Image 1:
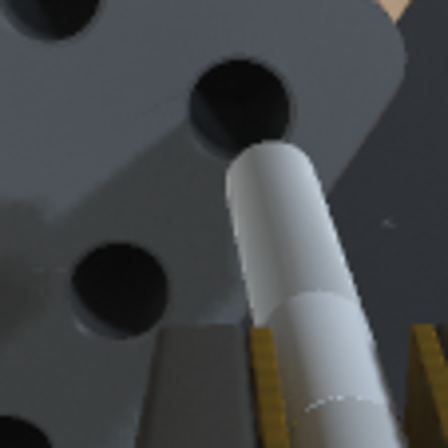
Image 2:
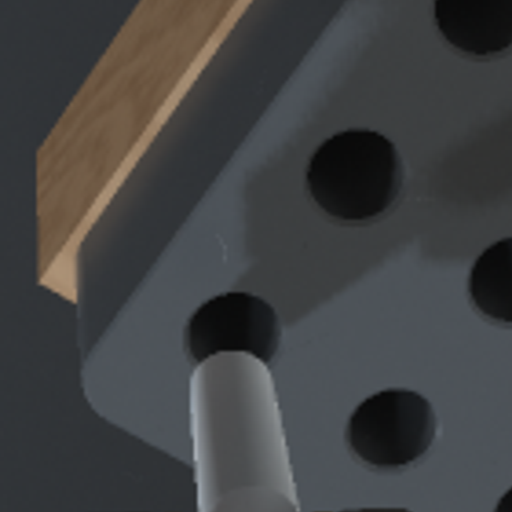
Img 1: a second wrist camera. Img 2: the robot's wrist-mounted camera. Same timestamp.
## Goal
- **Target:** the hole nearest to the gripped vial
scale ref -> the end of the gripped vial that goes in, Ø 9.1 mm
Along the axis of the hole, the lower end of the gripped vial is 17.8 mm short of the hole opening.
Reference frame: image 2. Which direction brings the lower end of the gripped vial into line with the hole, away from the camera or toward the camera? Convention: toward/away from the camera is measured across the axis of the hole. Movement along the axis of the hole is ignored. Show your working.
Image 2: tip at (231, 386), hole at (235, 337)
Image 1: tip at (269, 181), hole at (239, 112)
Let g be the gap along the axis, d the offset away from image 2's camera, and s the offset to the right in image 2
s ≈ -1.7 mm
In image 2 it looks 5.1 mm out along the axis: 0.47 g + 0.88 d + 0.01 s = 5.1
In image 1 it looks 7.2 mm out along the axis: 0.21 g - 0.97 d + 0.09 s = 7.2
Solving: g = 17.8 mm, d = -3.7 mm
=> away
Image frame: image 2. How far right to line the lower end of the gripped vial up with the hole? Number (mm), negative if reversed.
1.7
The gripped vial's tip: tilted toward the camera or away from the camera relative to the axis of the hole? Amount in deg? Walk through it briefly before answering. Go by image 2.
If it were straight, the gripped vial would be seen about 30° from end-on
It's seen about 22° from end-on
Its back end leans 30 - 22 = 8° toward the camera, so its tip points away from the camera
=> away, 8 degrees
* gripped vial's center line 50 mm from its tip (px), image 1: (338, 428)
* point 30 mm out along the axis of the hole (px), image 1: (249, 179)
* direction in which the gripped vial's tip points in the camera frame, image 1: [-0.05, -0.42, 0.91]
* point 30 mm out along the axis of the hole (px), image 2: (266, 470)
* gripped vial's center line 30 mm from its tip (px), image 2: (247, 505)
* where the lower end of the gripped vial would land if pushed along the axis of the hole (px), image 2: (214, 313)
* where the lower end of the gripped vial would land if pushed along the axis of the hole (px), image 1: (262, 141)
